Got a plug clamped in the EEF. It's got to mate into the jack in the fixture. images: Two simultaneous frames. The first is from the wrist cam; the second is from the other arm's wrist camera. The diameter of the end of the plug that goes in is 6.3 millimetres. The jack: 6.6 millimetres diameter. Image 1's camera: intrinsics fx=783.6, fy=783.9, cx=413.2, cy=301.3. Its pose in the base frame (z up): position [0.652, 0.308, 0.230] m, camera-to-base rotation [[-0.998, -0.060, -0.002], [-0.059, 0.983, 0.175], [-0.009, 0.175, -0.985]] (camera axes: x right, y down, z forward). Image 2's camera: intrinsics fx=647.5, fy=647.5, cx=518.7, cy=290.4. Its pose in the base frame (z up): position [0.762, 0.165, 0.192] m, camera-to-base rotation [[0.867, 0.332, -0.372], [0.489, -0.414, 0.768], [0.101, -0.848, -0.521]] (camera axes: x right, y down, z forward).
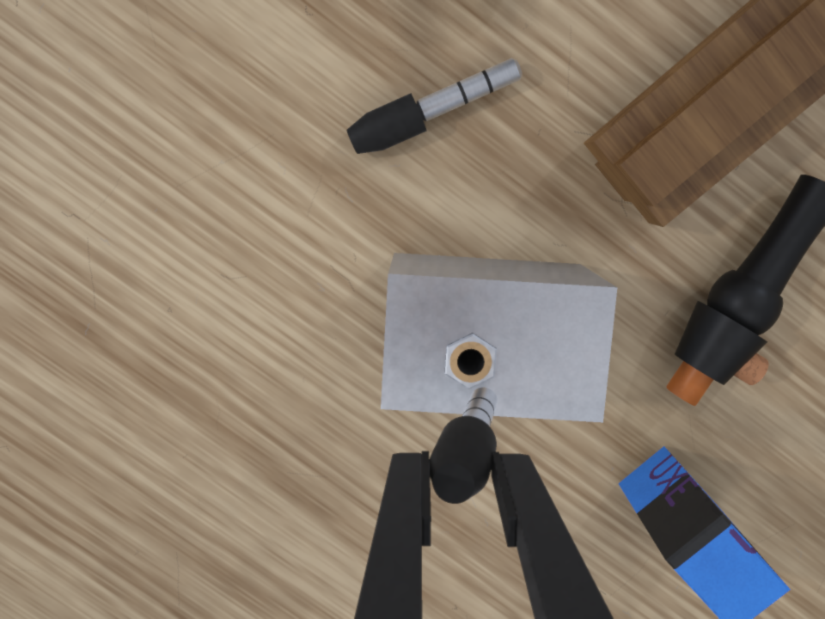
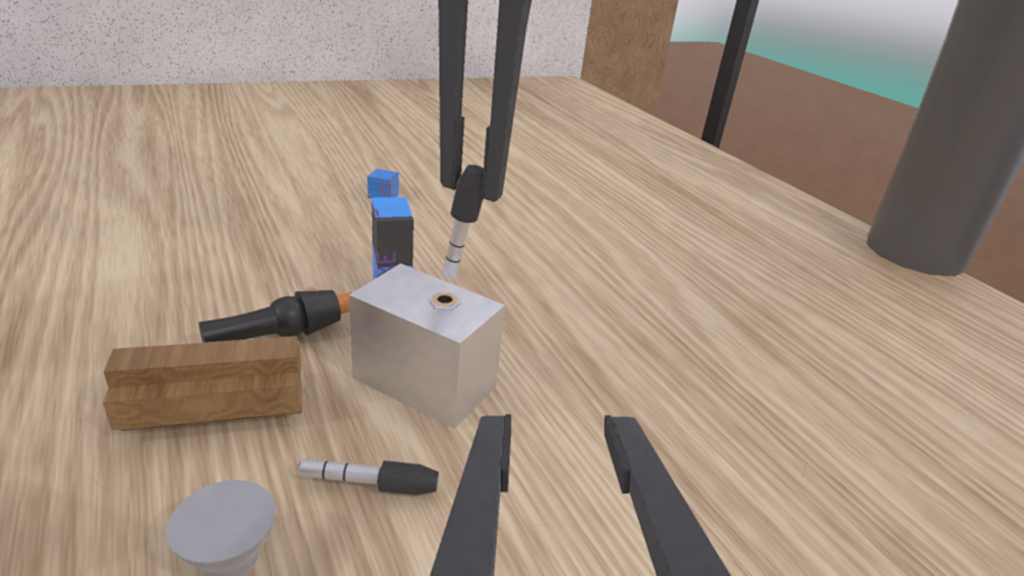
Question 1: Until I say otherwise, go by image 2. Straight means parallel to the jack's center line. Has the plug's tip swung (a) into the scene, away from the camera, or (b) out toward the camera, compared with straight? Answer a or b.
a

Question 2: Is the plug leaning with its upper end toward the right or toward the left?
Its upper end is leaning toward the right.

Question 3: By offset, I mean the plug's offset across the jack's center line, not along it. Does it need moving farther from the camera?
No.

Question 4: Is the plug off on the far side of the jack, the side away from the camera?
Yes

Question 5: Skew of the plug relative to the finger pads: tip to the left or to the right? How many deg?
left, 10.6 degrees
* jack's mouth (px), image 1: (470, 362)
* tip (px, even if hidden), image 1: (484, 399)
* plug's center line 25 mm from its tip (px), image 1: (471, 434)
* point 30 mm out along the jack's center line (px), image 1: (480, 398)
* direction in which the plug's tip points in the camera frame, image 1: [0.19, -0.17, 0.97]
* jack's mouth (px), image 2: (444, 299)
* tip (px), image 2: (448, 275)
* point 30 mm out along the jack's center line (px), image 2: (448, 234)
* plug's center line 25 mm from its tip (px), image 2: (461, 225)
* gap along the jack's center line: 7.1 mm
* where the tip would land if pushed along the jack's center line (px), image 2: (448, 289)
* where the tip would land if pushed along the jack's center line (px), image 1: (481, 390)

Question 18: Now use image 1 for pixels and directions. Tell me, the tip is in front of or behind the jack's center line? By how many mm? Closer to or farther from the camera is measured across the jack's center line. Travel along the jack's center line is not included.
behind, 7.6 mm

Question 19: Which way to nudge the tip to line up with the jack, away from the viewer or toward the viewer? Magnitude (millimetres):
toward, 7.6 mm
